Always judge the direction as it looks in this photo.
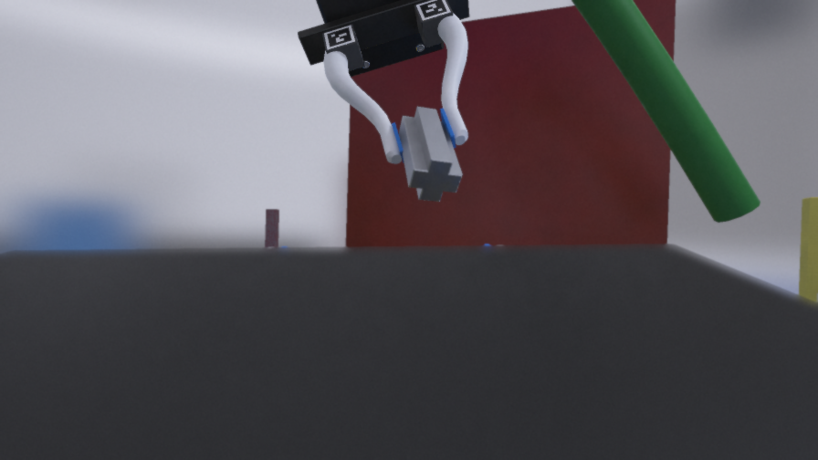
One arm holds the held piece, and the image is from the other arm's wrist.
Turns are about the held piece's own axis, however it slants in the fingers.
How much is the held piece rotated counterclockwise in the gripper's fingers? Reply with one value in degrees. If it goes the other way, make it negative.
-26
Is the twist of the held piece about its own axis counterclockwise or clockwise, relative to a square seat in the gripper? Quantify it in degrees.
26° clockwise
